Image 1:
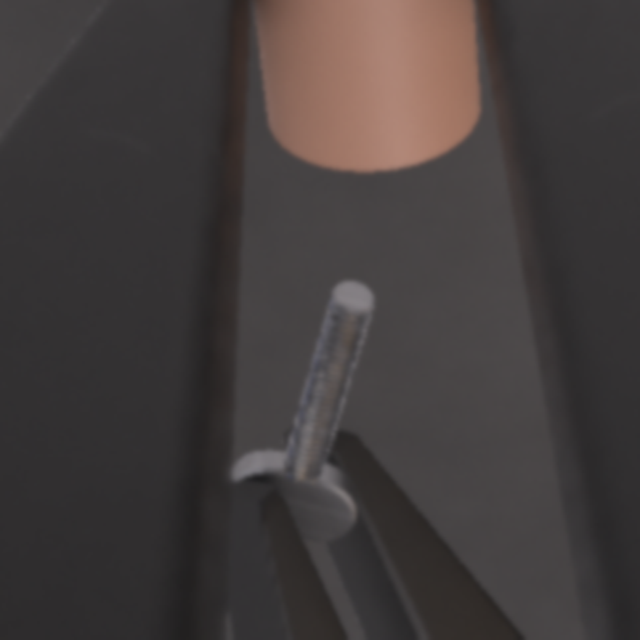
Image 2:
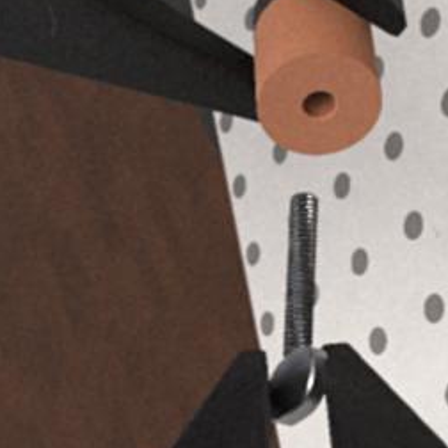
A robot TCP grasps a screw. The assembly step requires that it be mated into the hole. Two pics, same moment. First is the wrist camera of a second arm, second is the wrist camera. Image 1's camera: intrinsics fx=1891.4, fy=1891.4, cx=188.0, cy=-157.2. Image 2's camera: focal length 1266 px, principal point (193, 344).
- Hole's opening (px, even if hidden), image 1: (373, 108)
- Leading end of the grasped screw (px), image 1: (354, 296)
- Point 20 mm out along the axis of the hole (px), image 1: (390, 291)
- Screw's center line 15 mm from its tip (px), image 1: (320, 407)
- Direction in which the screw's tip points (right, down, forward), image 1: [0.17, -0.83, -0.53]
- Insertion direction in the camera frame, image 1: [-0.12, -0.90, -0.43]
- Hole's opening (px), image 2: (319, 105)
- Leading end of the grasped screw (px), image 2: (304, 199)
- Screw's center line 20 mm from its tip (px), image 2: (298, 328)
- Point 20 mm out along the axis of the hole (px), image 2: (328, 193)
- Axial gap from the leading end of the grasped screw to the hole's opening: 19.0 mm
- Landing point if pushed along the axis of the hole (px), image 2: (297, 116)
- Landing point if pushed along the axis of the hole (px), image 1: (335, 121)
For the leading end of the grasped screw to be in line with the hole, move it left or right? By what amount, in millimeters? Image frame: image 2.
3.4 mm right
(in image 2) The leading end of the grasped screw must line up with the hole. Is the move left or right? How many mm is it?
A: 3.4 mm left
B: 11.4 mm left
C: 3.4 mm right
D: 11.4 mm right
C
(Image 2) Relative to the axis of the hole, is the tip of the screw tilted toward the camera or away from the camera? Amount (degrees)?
17 deg toward
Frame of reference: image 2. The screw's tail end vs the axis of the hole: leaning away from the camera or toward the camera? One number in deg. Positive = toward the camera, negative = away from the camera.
-17
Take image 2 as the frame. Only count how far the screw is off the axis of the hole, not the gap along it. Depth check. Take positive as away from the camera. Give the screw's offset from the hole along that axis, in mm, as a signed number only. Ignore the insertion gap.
+1.5
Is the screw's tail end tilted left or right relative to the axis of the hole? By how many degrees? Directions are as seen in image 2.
6 deg left
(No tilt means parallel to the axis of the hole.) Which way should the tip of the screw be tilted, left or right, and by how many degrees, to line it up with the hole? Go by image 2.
Left, 6 degrees
